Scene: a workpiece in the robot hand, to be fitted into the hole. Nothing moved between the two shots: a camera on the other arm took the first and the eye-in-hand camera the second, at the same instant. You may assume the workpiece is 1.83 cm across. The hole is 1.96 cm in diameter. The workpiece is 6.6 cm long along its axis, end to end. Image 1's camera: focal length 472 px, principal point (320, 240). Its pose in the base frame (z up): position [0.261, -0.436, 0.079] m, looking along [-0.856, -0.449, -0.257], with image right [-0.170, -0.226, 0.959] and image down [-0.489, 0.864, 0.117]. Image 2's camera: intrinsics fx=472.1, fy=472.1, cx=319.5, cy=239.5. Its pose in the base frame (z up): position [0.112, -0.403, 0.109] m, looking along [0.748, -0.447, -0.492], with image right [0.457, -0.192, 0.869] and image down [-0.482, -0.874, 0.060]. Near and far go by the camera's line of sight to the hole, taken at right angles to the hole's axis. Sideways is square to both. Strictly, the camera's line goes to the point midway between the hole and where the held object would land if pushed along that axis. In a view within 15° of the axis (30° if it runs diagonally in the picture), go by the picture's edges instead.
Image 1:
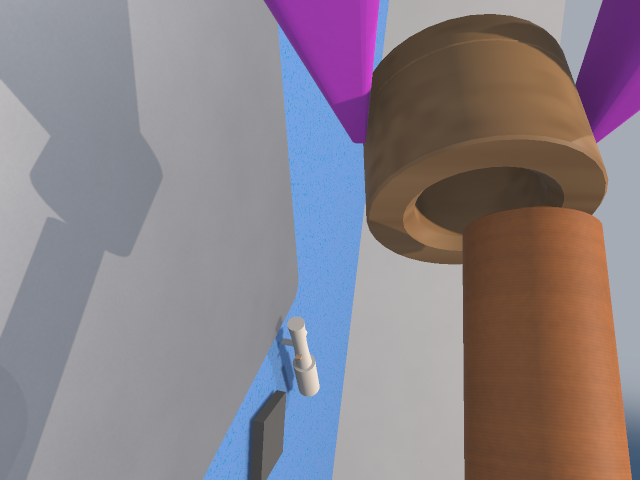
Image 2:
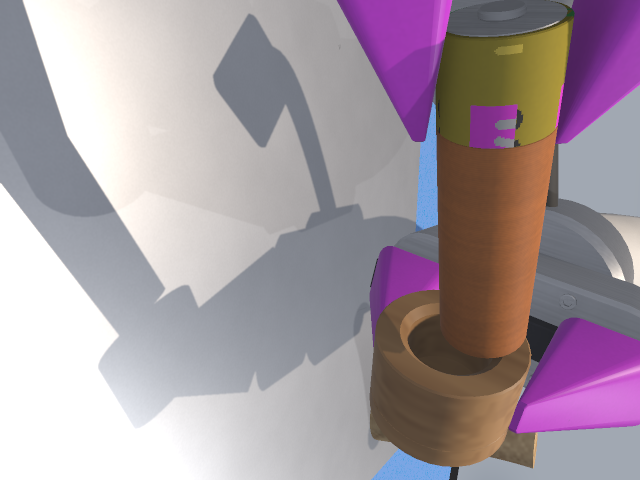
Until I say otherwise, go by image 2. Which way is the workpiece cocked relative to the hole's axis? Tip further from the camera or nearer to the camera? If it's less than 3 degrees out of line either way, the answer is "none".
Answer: further
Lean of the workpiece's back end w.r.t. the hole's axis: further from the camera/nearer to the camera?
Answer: nearer
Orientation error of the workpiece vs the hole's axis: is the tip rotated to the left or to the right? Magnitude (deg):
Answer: right, 7 degrees
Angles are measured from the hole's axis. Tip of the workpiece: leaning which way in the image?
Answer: Right
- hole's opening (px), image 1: (480, 214)
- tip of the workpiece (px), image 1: (528, 230)
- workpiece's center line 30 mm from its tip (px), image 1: (542, 458)
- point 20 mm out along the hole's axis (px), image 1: (503, 341)
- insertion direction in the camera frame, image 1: [0.01, -0.87, 0.49]
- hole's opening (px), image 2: (451, 336)
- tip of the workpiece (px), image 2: (482, 325)
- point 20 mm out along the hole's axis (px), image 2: (465, 265)
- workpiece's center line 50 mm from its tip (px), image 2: (495, 116)
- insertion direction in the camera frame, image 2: [0.00, 0.84, 0.54]
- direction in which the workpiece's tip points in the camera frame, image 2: [0.17, 0.78, 0.61]
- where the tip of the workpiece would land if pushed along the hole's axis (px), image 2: (478, 340)
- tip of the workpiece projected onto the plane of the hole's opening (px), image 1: (522, 205)
